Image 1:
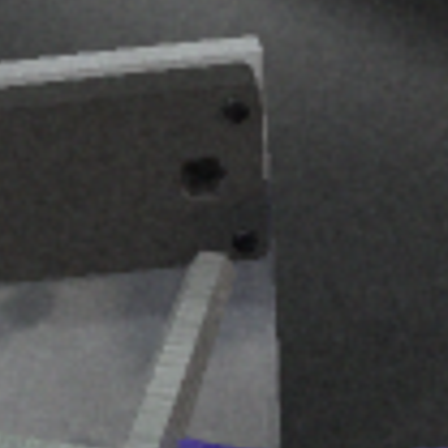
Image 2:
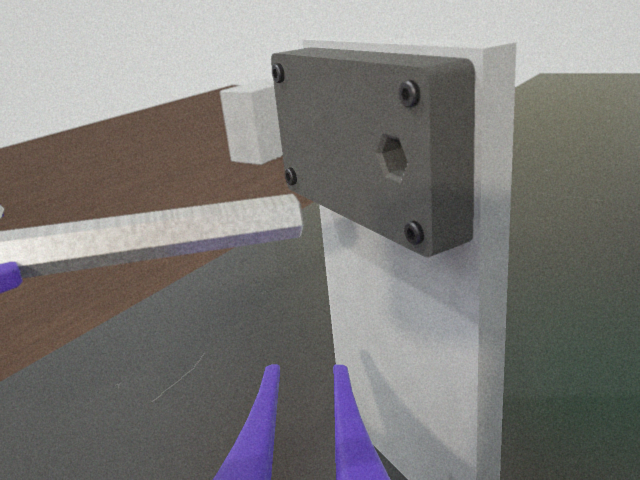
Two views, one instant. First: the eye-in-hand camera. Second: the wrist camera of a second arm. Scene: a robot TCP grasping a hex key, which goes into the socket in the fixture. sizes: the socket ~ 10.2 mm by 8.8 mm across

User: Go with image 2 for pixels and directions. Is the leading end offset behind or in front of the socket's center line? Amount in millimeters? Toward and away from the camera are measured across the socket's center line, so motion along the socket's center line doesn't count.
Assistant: 2.9 mm behind

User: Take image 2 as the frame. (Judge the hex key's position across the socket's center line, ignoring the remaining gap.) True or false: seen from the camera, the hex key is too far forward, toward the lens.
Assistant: False

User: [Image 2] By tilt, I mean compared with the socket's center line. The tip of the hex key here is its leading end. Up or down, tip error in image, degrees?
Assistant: Down 8°

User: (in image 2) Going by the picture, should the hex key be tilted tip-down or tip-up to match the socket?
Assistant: tip-up

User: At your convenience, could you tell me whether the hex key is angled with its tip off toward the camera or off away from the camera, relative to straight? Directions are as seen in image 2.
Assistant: Toward

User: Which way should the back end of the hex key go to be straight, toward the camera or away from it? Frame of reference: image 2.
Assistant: Toward the camera, by 12°.
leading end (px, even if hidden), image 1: [212, 269]
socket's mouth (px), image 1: [201, 179]
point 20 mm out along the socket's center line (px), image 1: [209, 224]
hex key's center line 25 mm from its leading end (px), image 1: [189, 335]
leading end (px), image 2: [298, 215]
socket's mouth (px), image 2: [391, 158]
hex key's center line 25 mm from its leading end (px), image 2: [183, 231]
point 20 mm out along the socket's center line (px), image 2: [318, 178]
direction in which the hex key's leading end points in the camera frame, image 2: [0.96, -0.14, 0.25]
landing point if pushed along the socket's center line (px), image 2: [392, 186]
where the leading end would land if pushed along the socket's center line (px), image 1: [203, 208]
